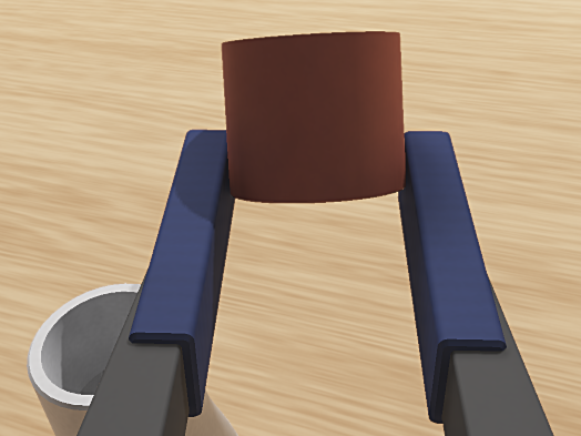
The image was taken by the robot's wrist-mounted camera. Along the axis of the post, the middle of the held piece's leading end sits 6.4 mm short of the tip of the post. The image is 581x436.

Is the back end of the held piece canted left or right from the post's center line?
Right
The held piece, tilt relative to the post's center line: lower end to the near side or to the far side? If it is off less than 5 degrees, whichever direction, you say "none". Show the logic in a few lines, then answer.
If it were straight, the held piece would be seen about 52° from end-on
It's seen about 82° from end-on
Its back end leans 82 - 52 = 30° to the far side, so its lower end points to the near side
Answer: Near side
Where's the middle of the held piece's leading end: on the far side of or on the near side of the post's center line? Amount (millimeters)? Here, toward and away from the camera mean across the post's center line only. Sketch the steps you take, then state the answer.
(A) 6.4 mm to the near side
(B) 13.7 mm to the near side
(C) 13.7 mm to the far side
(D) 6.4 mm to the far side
Lower end at (317, 189), post at (107, 339)
Gap along the axis ≈ 6.4 mm
Pushed straight on, it lands at (321, 223)
Its miss has a component of 66.5 px to the far side
Scale that way ≈ 4.85 px/mm
Offset = 66.5 / 4.85 = 13.7 mm
Answer: C
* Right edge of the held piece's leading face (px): (402, 183)
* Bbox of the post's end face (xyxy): [29, 283, 184, 405]
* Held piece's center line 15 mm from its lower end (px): (312, 87)
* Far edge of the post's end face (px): (105, 286)
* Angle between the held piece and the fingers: 117 degrees
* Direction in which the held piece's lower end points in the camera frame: [0.05, 0.99, 0.10]
